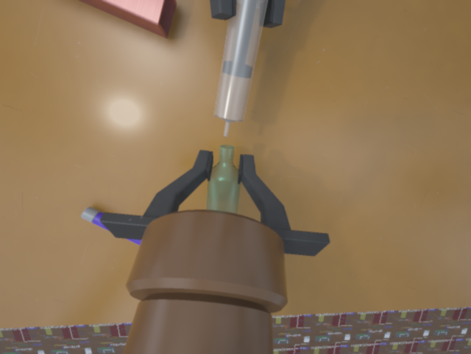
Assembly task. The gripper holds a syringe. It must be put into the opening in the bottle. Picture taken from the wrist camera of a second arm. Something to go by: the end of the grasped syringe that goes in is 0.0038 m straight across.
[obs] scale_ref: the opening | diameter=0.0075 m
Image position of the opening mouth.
[227, 146]

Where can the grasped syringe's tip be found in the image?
[225, 136]

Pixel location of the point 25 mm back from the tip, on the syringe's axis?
[231, 101]

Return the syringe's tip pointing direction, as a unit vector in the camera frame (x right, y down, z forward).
[-0.19, 0.93, 0.32]

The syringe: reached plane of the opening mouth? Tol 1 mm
No

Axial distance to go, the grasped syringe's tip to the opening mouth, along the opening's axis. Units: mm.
7.6 mm

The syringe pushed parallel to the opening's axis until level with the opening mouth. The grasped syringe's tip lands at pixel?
[224, 146]

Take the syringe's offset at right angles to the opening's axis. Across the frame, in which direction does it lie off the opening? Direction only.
left

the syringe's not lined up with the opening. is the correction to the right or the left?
to the right

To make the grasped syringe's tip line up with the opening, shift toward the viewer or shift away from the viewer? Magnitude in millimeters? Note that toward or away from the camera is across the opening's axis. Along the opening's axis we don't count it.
Can't tell exactly from this view: probably between 10.0 mm toward and 3.0 mm away. I'd look again from closer, or from another side.
